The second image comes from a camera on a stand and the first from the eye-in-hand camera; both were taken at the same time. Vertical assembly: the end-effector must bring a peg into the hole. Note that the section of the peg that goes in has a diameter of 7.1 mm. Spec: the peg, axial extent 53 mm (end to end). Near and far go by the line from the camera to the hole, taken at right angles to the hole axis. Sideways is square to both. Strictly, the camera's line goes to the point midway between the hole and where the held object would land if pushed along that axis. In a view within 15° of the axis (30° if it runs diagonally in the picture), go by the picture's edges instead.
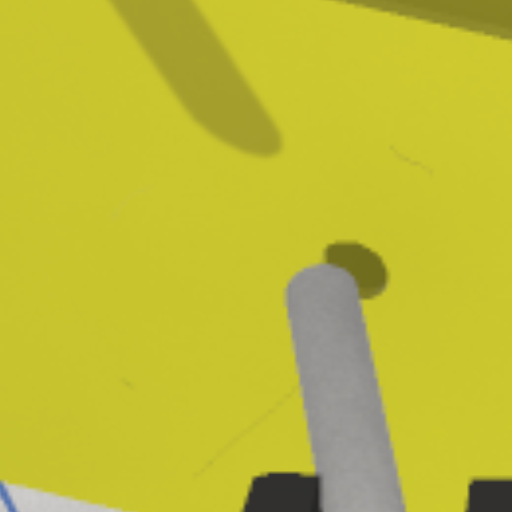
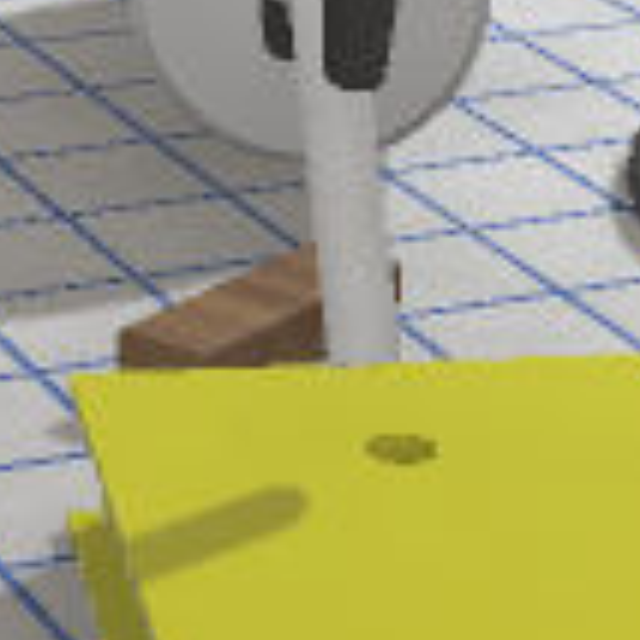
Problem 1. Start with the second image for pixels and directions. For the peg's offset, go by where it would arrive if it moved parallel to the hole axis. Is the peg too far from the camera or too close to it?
Too close to the camera, by 1 mm.
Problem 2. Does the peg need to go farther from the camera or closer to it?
Farther from the camera, by 1 mm.
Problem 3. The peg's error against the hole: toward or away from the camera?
Toward
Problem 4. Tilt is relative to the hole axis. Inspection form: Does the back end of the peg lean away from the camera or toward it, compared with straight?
The back end leans 23.0° away from the camera.
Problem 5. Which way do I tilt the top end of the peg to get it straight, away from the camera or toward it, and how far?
Toward the camera, 23.0 degrees
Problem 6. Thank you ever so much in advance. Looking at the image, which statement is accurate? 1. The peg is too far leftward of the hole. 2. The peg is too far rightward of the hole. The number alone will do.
1
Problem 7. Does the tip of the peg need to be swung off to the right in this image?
No.
